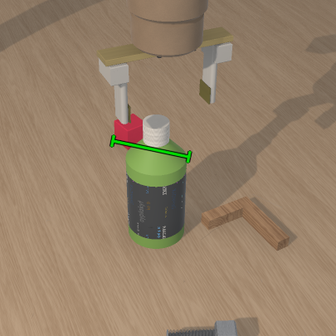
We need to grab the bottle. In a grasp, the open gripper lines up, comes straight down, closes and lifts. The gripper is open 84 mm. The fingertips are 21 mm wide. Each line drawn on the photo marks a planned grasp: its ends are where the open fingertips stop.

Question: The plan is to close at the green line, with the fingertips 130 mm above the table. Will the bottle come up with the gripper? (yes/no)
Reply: no
